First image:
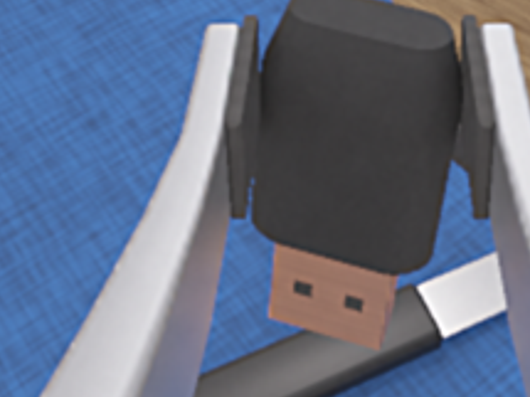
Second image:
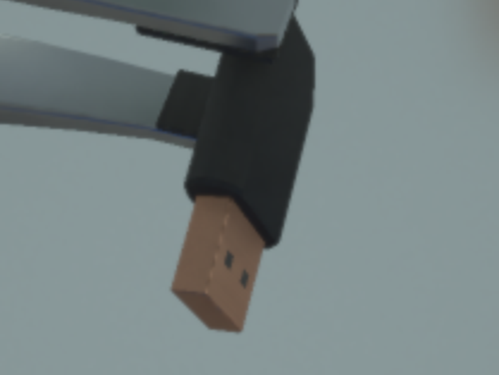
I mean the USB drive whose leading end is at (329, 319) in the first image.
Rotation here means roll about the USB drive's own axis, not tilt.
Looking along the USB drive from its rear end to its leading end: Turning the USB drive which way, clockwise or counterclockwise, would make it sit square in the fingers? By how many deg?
16° counterclockwise

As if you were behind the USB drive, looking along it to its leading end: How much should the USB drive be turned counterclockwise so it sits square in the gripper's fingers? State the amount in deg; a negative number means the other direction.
+16
